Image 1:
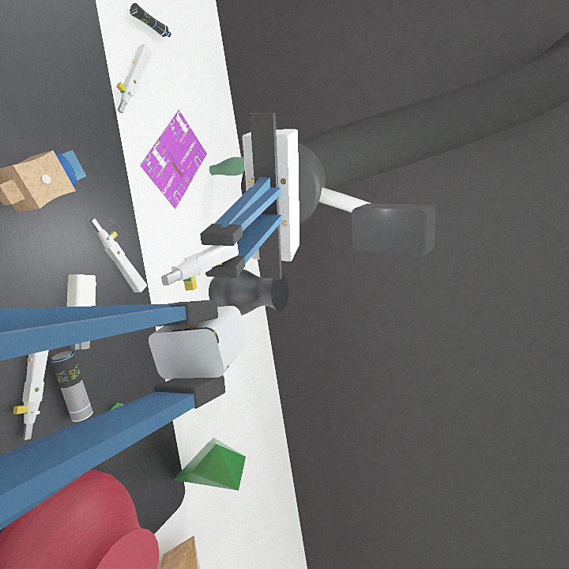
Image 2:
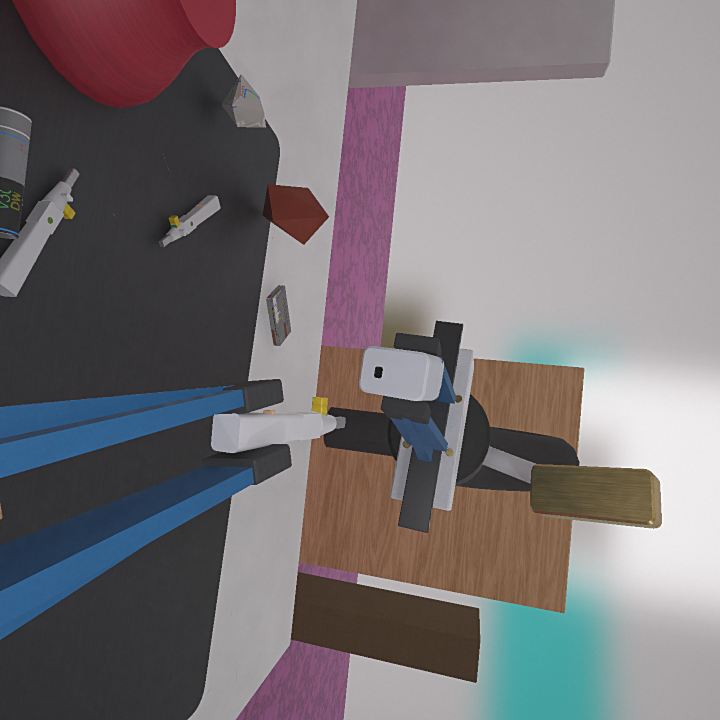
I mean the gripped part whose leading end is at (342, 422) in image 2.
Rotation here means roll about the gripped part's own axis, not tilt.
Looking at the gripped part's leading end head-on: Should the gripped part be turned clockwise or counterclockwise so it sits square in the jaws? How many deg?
clockwise, 7°
